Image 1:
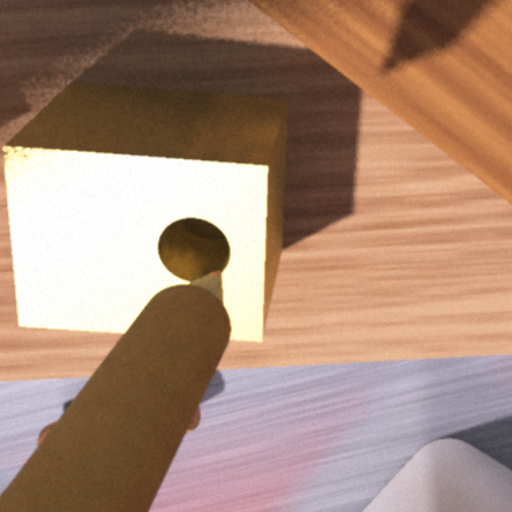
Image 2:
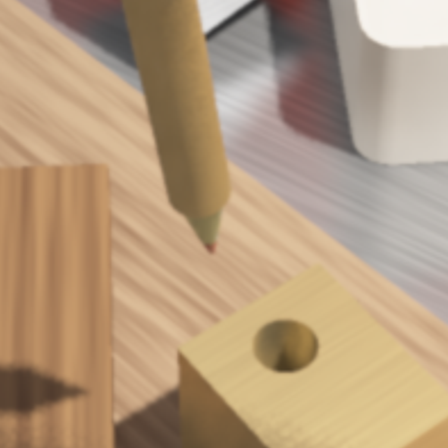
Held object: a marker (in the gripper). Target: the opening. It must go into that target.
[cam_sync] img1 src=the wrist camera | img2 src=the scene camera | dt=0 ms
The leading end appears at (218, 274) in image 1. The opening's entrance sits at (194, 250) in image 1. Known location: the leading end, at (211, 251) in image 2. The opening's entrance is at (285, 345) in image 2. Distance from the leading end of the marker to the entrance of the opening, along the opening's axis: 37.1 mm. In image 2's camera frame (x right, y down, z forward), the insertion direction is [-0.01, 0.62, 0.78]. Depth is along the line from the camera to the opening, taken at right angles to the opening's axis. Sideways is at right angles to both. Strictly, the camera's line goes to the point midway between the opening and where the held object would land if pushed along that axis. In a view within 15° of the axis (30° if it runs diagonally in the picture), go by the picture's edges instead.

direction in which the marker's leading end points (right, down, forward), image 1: [0.00, -0.28, 0.96]

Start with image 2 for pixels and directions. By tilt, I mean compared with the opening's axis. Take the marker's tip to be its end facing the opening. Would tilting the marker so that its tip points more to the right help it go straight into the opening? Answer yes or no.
no

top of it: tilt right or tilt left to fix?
right
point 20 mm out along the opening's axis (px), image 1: (176, 292)

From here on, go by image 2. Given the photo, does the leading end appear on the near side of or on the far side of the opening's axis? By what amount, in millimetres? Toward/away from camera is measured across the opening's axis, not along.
0 mm
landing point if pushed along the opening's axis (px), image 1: (244, 197)

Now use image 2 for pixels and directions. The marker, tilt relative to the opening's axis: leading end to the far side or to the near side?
far side
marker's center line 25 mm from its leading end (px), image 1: (188, 323)

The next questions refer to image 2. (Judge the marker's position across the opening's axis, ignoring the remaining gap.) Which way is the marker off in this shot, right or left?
It's off to the left.
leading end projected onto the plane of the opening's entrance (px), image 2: (213, 344)
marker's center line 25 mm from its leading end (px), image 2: (199, 193)

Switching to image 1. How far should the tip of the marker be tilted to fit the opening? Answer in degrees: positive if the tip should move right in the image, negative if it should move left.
-5°

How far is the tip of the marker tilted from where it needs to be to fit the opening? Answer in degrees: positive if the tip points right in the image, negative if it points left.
+5°

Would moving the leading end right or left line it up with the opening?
left

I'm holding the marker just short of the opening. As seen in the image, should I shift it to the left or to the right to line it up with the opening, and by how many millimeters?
To the left, 6 mm
